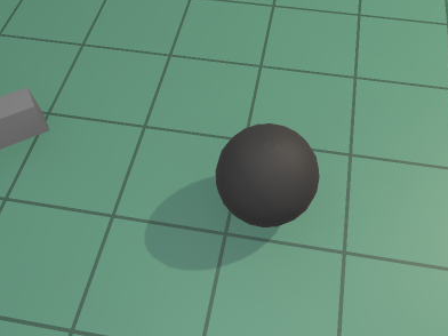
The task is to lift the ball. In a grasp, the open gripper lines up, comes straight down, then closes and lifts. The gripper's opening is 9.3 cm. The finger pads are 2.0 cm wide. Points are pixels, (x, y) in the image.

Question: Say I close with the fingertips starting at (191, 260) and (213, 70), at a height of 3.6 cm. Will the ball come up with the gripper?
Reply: No
